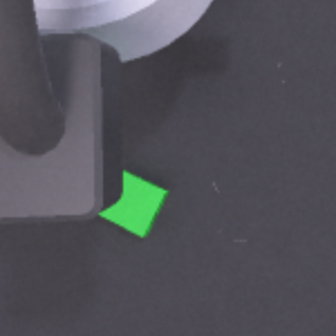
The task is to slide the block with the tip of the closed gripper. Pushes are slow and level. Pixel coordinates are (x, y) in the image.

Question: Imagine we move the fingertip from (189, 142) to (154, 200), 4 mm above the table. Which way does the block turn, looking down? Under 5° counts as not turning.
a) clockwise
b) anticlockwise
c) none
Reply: a
